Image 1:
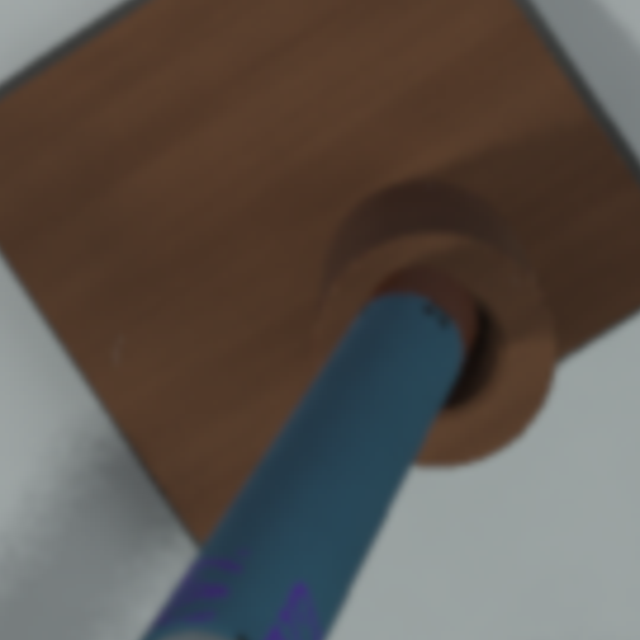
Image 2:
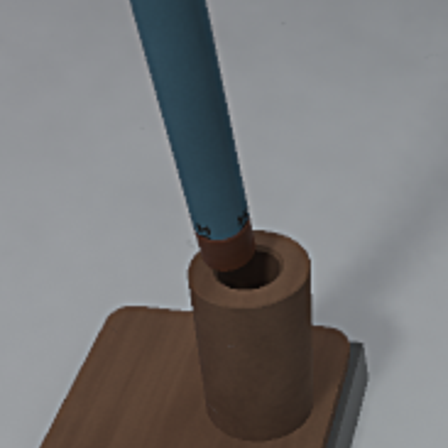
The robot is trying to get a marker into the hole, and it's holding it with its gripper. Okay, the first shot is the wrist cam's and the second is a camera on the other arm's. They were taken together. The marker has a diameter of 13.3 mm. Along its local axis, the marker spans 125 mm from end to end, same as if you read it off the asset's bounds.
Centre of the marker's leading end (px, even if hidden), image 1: (423, 315)
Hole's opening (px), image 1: (435, 351)
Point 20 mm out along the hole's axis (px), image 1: (441, 388)
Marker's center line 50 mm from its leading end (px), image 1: (338, 463)
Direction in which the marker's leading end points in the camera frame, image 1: [0.29, -0.17, 0.94]
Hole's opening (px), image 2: (248, 266)
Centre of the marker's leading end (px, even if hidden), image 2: (228, 252)
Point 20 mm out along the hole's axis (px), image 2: (242, 197)
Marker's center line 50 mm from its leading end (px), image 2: (190, 92)
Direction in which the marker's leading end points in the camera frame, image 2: [0.27, 0.50, 0.82]
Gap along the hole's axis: 2.8 mm
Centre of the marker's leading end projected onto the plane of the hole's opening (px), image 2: (229, 261)
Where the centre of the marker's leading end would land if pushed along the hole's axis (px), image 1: (423, 311)
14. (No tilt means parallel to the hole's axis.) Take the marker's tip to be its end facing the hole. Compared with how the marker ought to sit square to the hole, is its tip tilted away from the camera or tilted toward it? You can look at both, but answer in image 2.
Away from the camera
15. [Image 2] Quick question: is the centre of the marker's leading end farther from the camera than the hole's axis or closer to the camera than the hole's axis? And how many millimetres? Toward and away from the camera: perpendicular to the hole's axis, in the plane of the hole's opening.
Farther, 3.0 mm
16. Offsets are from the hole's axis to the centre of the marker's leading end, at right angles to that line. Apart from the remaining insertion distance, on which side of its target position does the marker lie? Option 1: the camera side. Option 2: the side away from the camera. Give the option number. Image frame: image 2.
2
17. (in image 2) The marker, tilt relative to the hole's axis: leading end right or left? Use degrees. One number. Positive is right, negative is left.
5
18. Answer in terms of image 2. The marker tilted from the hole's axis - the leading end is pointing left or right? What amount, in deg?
Right, 5°
